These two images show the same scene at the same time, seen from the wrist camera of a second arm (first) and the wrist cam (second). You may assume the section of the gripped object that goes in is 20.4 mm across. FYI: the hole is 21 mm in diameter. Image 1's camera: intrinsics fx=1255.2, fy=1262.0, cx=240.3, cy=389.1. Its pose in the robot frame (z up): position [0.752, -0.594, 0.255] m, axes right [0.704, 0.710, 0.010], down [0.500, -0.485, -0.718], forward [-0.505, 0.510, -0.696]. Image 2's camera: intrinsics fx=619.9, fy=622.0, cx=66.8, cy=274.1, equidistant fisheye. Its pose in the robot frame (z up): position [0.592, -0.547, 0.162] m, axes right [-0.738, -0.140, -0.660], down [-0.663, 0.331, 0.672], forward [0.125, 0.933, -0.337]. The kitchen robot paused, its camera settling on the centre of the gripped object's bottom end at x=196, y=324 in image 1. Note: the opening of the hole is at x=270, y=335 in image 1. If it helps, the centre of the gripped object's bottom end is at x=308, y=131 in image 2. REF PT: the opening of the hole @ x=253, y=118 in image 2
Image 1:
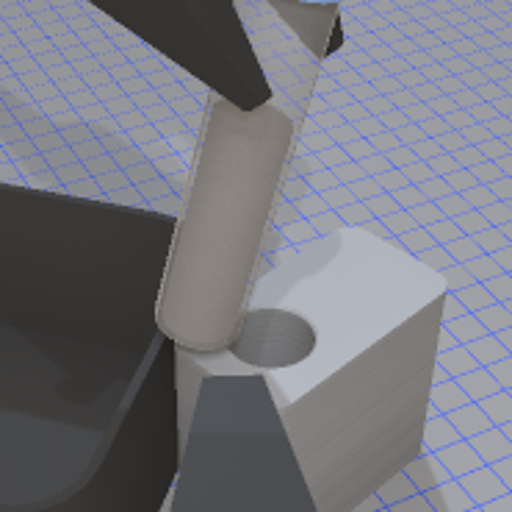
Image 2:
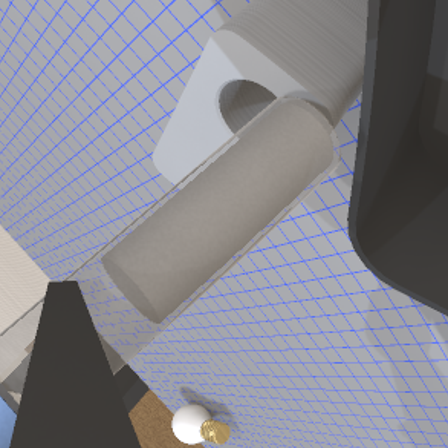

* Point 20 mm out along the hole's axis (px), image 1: x=273, y=268
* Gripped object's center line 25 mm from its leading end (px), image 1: x=220, y=236
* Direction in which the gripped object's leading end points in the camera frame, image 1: [-0.23, 0.74, 0.64]
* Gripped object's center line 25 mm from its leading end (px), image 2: x=234, y=198
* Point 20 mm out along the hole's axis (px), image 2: x=209, y=166
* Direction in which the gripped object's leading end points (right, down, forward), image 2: [0.76, -0.64, 0.13]
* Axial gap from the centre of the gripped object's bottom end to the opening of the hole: 3.4 mm
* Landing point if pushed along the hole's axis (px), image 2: x=314, y=123
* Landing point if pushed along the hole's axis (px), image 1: x=196, y=335

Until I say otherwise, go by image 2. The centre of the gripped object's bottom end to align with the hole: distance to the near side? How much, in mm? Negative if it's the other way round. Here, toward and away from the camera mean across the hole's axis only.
-12.9

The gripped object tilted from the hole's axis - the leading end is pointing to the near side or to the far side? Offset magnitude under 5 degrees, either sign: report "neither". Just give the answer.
Near side

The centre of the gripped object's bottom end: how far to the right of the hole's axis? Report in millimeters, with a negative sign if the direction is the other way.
+11.7

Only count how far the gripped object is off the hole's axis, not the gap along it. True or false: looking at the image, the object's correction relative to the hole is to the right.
False

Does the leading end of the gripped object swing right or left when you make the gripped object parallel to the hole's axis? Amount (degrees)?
6 degrees left

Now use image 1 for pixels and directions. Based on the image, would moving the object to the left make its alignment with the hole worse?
Yes

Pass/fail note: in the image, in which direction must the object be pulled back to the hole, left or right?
Right

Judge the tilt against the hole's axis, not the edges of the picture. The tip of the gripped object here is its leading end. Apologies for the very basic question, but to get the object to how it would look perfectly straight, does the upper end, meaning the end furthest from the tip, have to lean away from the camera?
No

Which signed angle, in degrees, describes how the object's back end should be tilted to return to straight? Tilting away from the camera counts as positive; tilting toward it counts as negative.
-3°
